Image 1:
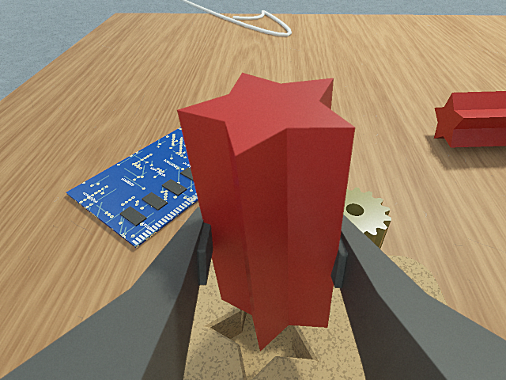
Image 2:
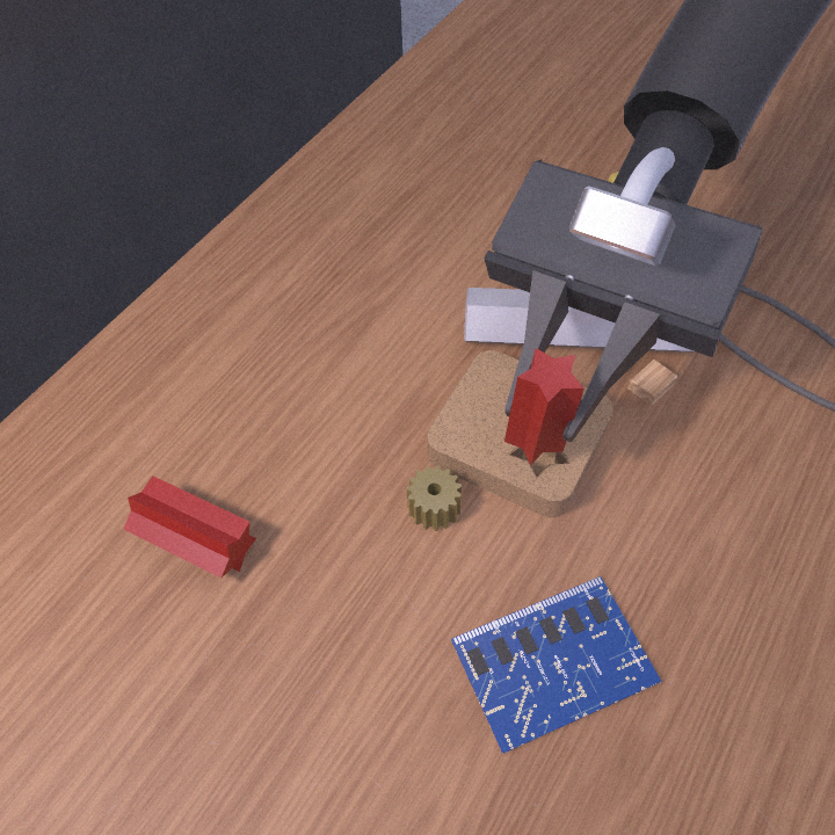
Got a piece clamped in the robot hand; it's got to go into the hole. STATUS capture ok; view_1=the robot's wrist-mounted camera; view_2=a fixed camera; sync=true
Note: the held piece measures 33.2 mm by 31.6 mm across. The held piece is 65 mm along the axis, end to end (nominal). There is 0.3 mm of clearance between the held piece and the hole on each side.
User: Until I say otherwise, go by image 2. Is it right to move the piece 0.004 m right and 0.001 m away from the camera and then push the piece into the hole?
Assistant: No. Swing the piece's back end 3° left and 2° away from the camera, pivoting on its lower end. Then make that move, and slide it straight in.
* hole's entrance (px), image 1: (264, 325)
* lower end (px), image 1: (276, 297)
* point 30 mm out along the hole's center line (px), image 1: (265, 272)
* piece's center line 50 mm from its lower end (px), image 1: (270, 169)
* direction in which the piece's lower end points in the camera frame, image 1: [0.07, 0.76, 0.64]
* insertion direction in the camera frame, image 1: [0.01, 0.75, 0.67]
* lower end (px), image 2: (534, 438)
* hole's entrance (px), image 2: (540, 449)
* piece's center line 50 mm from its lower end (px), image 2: (547, 390)
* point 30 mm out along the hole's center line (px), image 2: (545, 420)
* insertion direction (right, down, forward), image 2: [0.02, 0.56, 0.83]
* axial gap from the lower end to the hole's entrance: 0.013 m
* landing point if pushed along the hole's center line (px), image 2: (532, 450)
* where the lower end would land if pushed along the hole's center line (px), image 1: (275, 317)
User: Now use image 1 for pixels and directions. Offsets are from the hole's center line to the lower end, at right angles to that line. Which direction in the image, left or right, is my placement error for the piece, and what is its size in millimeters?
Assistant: Right, 4 mm
